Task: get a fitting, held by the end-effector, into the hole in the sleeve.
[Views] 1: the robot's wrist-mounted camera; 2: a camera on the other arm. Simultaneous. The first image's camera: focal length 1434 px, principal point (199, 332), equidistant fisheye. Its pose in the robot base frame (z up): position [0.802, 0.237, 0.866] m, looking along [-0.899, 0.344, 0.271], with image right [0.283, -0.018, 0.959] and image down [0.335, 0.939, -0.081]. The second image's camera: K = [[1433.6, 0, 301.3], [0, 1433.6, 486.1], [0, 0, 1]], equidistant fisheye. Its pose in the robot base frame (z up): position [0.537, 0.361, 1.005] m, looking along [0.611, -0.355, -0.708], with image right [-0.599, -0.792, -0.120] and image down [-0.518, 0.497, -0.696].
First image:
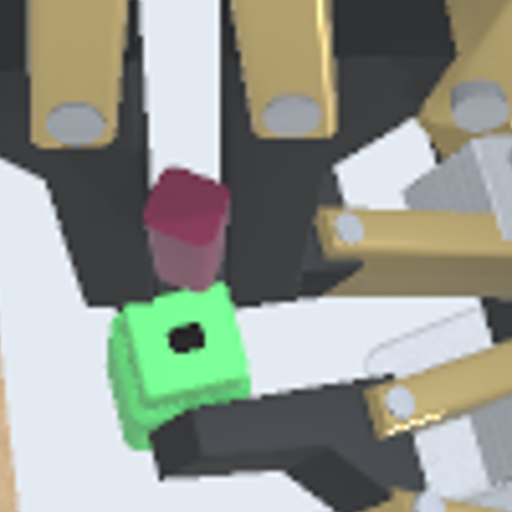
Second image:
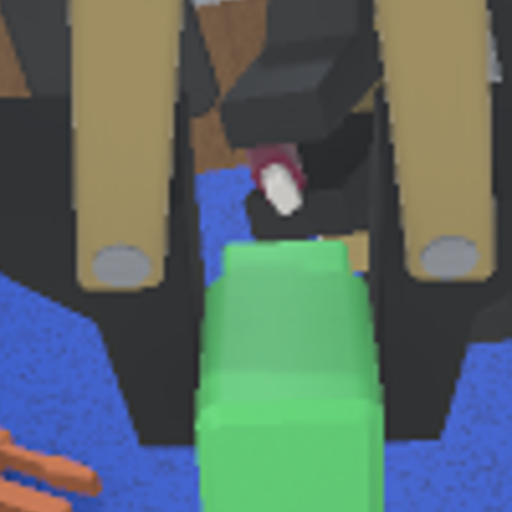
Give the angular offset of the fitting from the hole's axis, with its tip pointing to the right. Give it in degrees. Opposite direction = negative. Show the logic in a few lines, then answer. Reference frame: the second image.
Tip at (284, 197)
20 mm back along its center line: (271, 152)
If it were straight, that would be at (282, 137)
The difference has a component of 11.7 px to the left
At about 7.39 px/mm, that's 11.7 / 7.39 = 1.6 mm
Its rear end leans asin(1.6 / 20) = 5° that way, so its tip points to the right
Final answer: 5

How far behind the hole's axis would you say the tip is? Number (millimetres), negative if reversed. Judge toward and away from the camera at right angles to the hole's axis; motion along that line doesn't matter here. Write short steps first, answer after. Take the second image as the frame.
The second image: tip at (284, 197), hole at (287, 299)
The first image: tip at (190, 276), hole at (186, 338)
Let g be the gap along the axis, d the offset away from the second image's camera, and s the offset to the right in the second image
s ≈ -0.1 mm
In the second image it looks 12.5 mm out along the axis: 0.48 g - 0.88 d = 12.5
In the first image it looks -1.7 mm across the axis (right is positive): -0.85 d - 0.53 s = -1.7
Solving: g = 29.8 mm, d = 2.1 mm
Final answer: 2.1

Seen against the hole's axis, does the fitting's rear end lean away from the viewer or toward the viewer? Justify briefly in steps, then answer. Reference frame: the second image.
Tip at (284, 197)
20 mm back along its center line: (271, 152)
If it were straight, that would be at (282, 137)
The difference has a component of 14.9 px away from the viewer
At about 6.77 px/mm, that's 14.9 / 6.77 = 2.2 mm
Its rear end leans asin(2.2 / 20) = 6° that way, so its tip points toward the viewer
Final answer: Away
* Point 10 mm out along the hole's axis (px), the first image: (193, 318)
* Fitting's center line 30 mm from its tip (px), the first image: (187, 212)
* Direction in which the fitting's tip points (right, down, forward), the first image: [0.00, 0.14, 0.99]
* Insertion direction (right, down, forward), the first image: [-0.09, 0.24, 0.97]
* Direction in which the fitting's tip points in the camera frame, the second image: [0.10, 0.49, -0.87]
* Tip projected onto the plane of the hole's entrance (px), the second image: (286, 315)
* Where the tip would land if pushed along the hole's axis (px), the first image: (171, 342)
